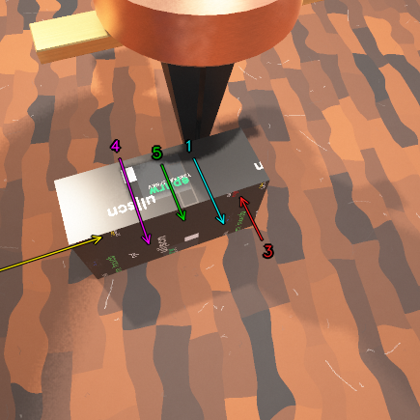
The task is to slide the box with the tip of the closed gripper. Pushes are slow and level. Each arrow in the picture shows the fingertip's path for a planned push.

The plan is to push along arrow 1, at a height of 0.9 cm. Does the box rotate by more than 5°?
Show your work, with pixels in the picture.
The push goes from [194, 158] to [223, 223].
In the picture, it goes mostly down.
The center of mass is at [166, 206]. Projected to the push's height, it's at [167, 220].
The push's line passes right of the center of mass.
Pushing down, right of the center of mass, turns it clockwise.
Answer: Yes
